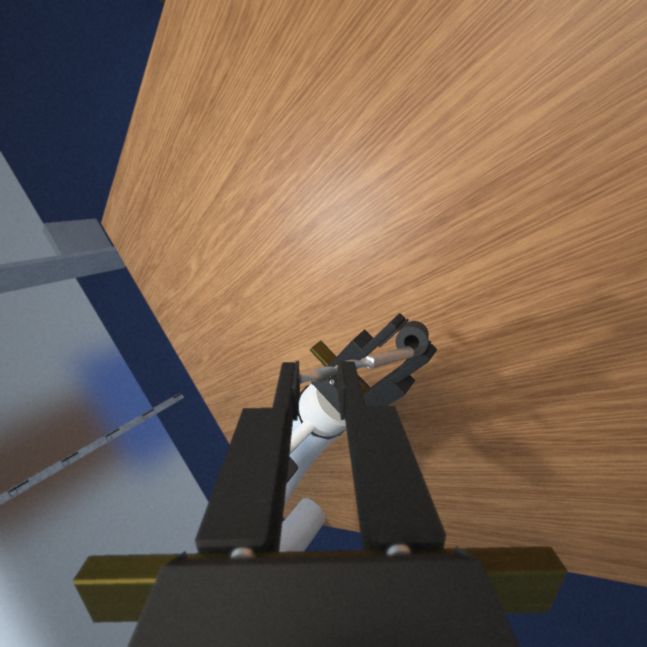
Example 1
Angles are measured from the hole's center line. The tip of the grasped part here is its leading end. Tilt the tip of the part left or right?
Left
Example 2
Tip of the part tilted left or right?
Right
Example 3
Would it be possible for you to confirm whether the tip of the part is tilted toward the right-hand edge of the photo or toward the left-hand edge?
It is tilted toward the right-hand edge.
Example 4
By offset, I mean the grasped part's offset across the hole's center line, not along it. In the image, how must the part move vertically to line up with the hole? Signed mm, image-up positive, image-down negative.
+6.3 mm
